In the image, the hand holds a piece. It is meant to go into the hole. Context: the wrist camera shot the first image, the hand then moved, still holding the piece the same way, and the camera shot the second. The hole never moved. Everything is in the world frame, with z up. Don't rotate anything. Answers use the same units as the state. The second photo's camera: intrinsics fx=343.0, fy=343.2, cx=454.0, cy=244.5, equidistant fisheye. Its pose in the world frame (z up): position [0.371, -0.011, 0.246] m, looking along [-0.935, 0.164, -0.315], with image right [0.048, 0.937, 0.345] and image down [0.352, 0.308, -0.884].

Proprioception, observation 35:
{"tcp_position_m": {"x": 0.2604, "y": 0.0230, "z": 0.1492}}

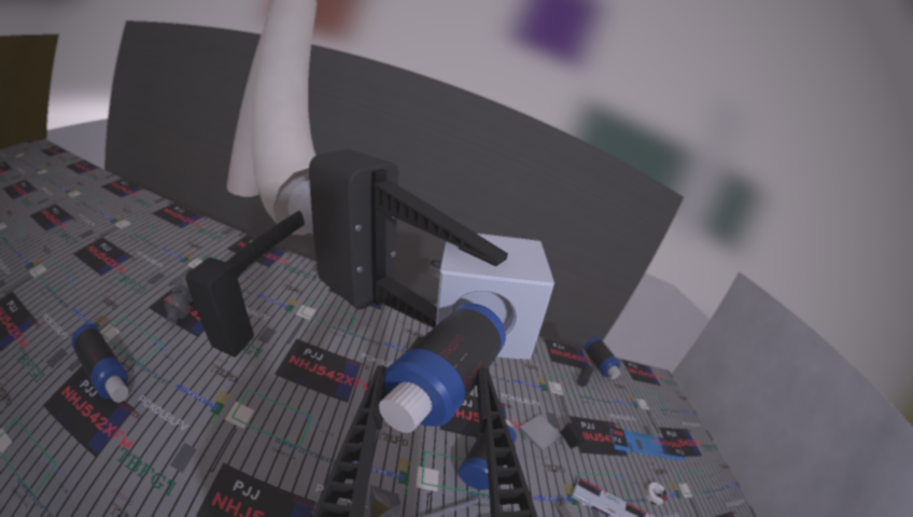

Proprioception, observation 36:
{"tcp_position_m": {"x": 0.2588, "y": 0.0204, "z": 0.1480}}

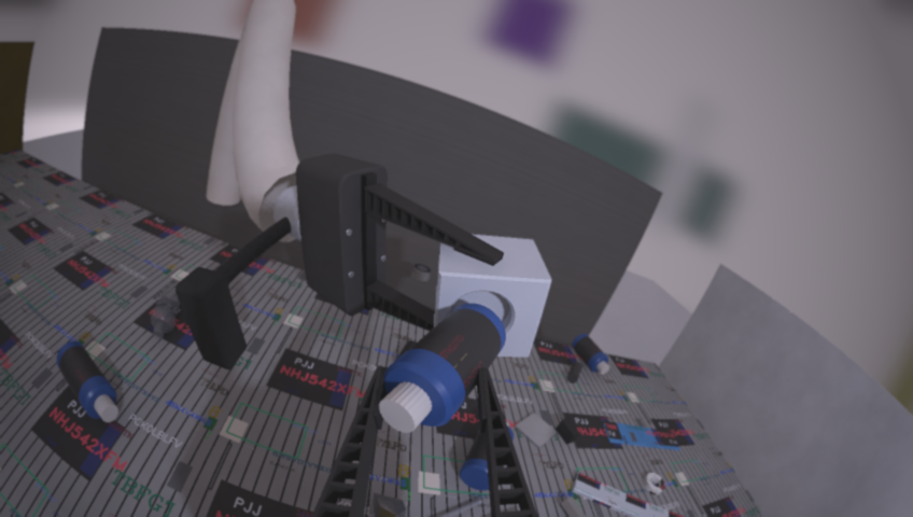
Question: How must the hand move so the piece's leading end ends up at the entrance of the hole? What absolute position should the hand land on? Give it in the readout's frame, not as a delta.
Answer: {"x": 0.2510, "y": 0.0219, "z": 0.1505}
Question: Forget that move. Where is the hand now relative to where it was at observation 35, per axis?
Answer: {"x": -0.0016, "y": -0.0026, "z": -0.0012}
